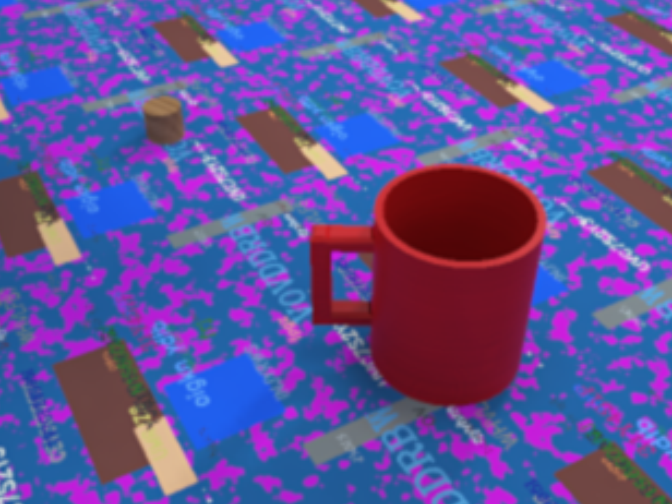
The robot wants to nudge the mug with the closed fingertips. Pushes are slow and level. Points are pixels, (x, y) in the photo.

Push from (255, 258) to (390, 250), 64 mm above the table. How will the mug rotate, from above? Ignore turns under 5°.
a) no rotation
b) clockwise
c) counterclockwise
a
